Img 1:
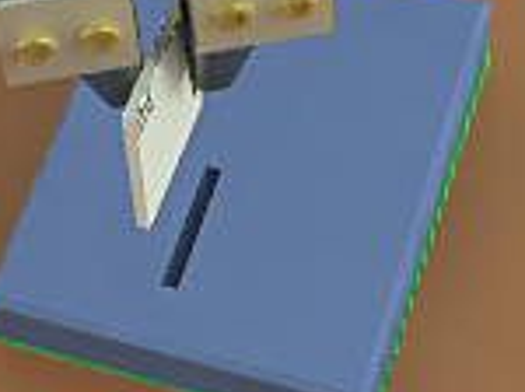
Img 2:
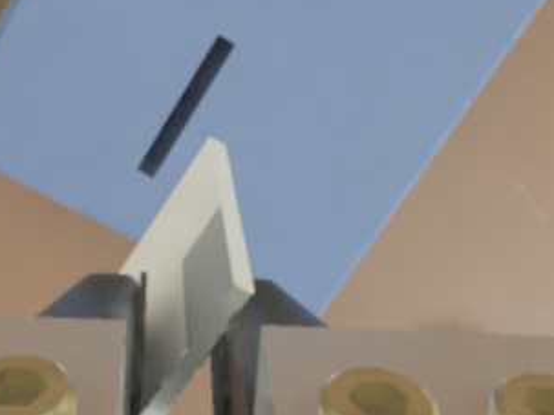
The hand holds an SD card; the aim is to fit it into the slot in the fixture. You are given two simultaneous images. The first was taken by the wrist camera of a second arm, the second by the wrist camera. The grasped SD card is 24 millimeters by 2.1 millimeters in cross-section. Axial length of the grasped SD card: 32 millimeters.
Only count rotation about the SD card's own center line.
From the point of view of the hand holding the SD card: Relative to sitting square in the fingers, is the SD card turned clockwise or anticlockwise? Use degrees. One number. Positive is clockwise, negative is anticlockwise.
29
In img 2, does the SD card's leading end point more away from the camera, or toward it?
away
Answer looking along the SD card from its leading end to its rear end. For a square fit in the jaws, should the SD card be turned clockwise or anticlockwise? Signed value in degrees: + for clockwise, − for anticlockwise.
29
